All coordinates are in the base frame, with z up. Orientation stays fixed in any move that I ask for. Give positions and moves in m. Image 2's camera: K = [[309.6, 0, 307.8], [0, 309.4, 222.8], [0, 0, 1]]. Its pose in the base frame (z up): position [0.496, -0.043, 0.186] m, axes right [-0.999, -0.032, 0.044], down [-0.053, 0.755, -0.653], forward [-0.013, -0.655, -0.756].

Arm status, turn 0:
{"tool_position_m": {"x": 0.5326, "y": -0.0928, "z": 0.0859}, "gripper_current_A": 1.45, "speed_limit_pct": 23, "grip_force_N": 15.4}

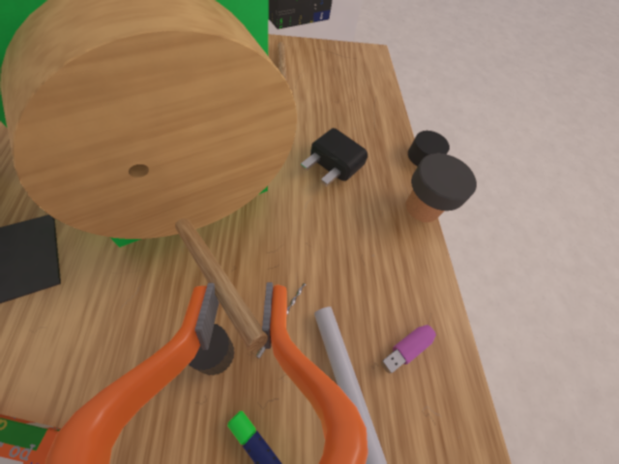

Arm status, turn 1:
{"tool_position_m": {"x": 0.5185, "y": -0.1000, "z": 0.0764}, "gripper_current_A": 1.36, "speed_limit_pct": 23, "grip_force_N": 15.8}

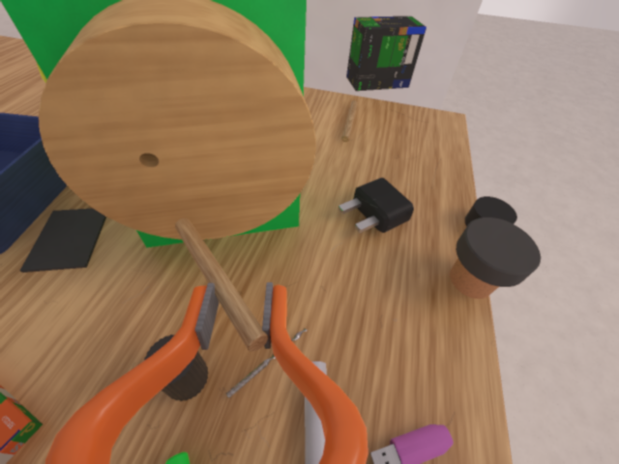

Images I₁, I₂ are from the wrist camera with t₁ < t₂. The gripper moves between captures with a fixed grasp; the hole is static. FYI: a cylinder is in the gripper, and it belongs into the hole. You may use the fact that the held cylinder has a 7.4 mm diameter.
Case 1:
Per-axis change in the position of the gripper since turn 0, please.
{"x": -0.0141, "y": -0.0072, "z": -0.0095}

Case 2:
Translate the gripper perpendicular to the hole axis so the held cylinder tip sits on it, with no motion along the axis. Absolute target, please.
{"x": 0.5251, "y": -0.0983, "z": 0.1063}
